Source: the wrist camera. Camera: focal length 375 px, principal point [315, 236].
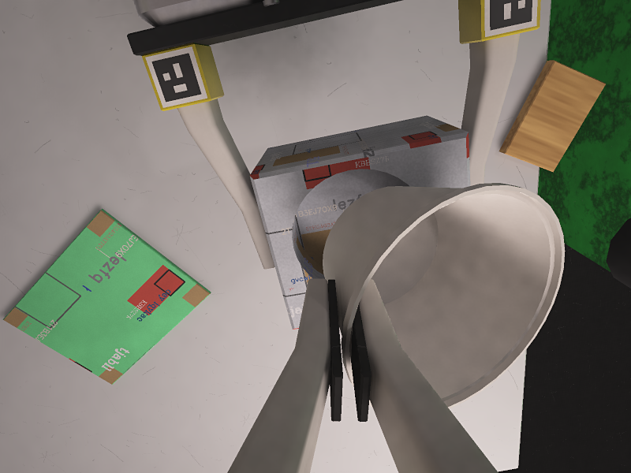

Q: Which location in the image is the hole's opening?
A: [360, 236]
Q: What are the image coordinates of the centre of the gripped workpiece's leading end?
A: [383, 250]
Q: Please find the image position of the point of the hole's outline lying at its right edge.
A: [427, 215]
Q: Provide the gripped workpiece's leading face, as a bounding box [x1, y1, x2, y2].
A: [322, 186, 438, 307]
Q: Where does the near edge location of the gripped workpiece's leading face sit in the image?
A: [369, 192]
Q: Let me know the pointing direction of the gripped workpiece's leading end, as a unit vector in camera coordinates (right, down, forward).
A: [-0.36, -0.37, 0.85]
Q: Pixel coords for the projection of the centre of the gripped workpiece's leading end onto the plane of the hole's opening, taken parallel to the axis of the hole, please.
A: [379, 238]
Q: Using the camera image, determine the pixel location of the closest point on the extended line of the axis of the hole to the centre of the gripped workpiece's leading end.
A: [363, 248]
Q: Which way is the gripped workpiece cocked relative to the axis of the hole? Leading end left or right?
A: Left
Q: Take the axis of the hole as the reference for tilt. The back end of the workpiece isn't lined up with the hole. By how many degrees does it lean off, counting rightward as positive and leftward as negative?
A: +20°
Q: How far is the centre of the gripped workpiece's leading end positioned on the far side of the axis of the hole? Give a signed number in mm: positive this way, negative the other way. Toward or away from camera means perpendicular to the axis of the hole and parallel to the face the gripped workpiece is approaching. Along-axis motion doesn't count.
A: 3.1
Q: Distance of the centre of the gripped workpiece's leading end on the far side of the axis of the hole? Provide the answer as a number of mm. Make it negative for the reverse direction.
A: 3.1
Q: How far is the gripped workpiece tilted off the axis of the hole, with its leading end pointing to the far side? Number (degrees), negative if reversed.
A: -7
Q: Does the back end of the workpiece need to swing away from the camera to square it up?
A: No
